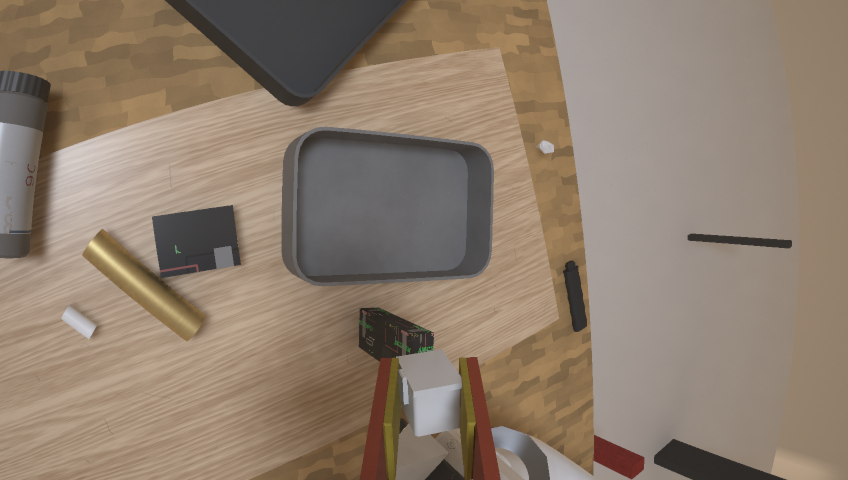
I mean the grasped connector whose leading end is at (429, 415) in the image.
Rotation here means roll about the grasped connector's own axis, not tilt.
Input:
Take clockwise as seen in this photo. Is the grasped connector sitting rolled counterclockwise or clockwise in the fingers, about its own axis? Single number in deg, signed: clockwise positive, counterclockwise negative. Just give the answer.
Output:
-17
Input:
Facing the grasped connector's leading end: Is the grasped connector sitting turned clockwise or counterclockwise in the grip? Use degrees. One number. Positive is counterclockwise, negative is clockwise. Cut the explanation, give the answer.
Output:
-17
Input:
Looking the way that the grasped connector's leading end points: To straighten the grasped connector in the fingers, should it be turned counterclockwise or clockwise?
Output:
Clockwise
